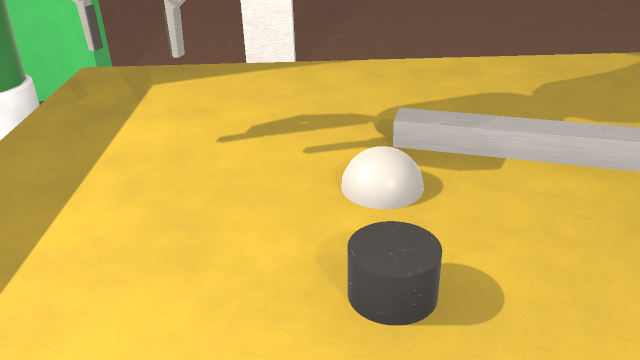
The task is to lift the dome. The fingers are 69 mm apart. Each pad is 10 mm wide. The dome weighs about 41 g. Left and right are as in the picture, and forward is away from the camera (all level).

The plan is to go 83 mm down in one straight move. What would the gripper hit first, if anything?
Nothing
